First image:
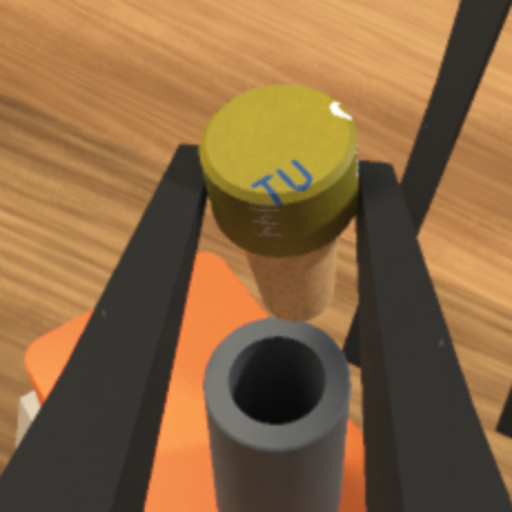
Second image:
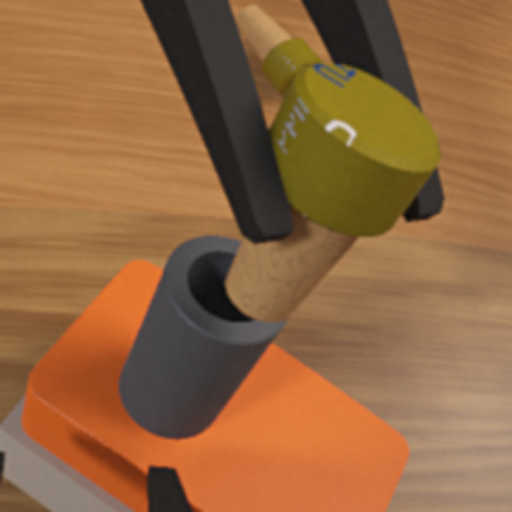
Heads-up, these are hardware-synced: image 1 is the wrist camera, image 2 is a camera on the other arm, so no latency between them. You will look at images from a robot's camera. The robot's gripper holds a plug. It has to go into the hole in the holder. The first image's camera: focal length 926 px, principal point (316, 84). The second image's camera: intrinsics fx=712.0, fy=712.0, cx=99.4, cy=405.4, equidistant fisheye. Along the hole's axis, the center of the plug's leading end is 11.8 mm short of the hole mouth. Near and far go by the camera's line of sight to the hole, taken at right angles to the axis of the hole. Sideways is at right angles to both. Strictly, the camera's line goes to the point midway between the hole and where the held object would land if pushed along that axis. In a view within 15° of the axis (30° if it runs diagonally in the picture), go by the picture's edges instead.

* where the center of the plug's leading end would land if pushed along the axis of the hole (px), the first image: (296, 329)
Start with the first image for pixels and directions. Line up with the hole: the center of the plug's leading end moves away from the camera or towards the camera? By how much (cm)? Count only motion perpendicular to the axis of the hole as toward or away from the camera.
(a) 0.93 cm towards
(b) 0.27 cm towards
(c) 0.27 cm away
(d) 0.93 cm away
a
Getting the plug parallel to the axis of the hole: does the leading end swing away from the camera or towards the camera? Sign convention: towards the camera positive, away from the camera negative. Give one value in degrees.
3.1
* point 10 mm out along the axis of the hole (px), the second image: (248, 252)
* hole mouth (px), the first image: (277, 379)
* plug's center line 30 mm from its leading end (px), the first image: (282, 174)
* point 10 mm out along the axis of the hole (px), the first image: (276, 345)
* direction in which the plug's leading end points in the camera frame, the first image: [0.06, 0.70, 0.71]
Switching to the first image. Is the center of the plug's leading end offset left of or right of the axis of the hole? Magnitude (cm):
right, 0.33 cm
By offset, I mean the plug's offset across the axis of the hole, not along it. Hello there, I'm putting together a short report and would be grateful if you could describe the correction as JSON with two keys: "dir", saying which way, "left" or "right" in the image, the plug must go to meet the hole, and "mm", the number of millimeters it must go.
{"dir": "left", "mm": 3.3}
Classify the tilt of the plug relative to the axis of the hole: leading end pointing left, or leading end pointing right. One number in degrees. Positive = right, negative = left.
4.6
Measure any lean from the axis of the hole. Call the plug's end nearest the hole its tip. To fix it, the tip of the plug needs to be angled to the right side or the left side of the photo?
It needs to be angled to the left side.
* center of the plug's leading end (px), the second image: (260, 293)
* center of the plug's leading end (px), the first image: (297, 289)
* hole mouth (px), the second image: (229, 285)
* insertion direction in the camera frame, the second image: [-0.18, 0.44, 0.88]
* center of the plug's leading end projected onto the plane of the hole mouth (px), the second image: (236, 331)
